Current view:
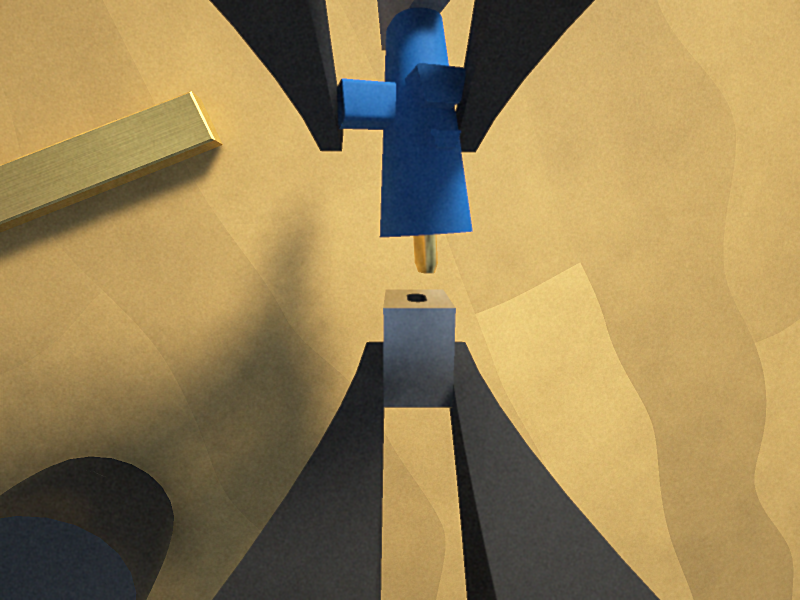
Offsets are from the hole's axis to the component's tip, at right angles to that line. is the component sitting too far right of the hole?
yes
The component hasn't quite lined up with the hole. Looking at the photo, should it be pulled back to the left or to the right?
It should be pulled back to the left.
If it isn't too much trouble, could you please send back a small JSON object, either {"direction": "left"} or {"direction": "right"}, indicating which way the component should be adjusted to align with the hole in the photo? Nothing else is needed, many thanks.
{"direction": "left"}
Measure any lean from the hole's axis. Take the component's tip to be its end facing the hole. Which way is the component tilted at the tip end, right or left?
Right
